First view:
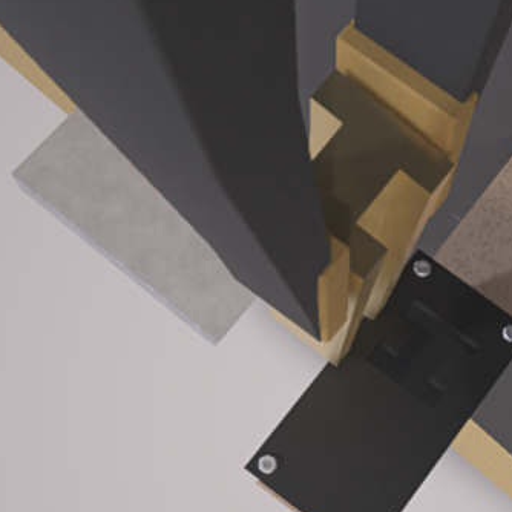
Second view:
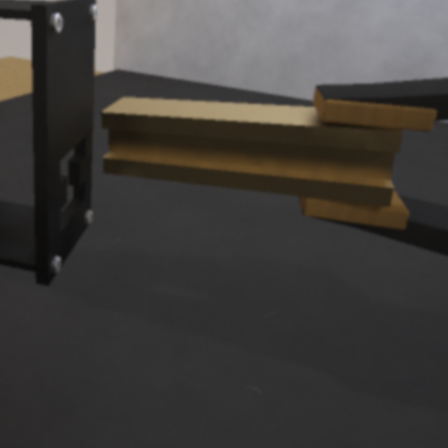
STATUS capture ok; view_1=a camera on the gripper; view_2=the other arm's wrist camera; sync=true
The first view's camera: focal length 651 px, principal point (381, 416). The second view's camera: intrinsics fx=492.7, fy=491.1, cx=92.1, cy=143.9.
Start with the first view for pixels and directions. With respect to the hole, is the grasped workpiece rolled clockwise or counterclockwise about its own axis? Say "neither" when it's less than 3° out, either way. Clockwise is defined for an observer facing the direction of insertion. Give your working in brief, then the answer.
Across its tip, its midline runs from (296, 285) to (360, 335)
Matched to the hole, that would run from (296, 285) to (360, 335)
So it's rolled about 0°
Final answer: neither
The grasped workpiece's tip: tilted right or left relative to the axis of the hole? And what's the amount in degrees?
Left, 3°
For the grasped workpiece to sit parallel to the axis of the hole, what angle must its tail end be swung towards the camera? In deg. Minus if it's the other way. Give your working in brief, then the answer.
If it were straight, the grasped workpiece would be seen about 20° from end-on
It's seen about 13° from end-on
Its tail end leans 20 - 13 = 7° towards the camera, so its tip points away from the camera
Final answer: -7
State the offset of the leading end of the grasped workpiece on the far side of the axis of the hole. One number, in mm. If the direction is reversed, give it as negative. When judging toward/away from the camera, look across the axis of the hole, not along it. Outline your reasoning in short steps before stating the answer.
The first view: tip at (328, 310), hole at (423, 352)
The second view: tip at (113, 133), hole at (73, 181)
Let g be the gap along the axis, d the offset away from the first view's camera, and s the offset to the right in the first view
s ≈ -33.5 mm
In the first view it looks -1.6 mm out along the axis: 0.31 g + 0.92 d + 0.23 s = -1.6
In the second view it looks 13.6 mm out along the axis: 0.95 g + 0.23 d - 0.19 s = 13.6
Solving: g = 6.5 mm, d = 4.4 mm
Final answer: +4.4
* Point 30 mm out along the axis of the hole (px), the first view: (437, 323)
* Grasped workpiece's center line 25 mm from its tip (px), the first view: (331, 290)
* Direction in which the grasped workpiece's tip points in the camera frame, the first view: [-0.12, 0.07, 0.99]
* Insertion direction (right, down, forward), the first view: [-0.08, 0.18, 0.98]
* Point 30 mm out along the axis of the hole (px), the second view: (152, 193)
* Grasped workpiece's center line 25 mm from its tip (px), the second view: (171, 138)
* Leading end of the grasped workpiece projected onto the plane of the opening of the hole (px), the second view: (99, 132)
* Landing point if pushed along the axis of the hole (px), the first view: (328, 317)
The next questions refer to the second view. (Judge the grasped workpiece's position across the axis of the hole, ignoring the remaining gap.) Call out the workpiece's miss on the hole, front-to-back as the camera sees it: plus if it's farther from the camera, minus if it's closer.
+26.3 mm
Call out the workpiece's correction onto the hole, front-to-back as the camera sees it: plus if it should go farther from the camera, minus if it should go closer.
-26.3 mm
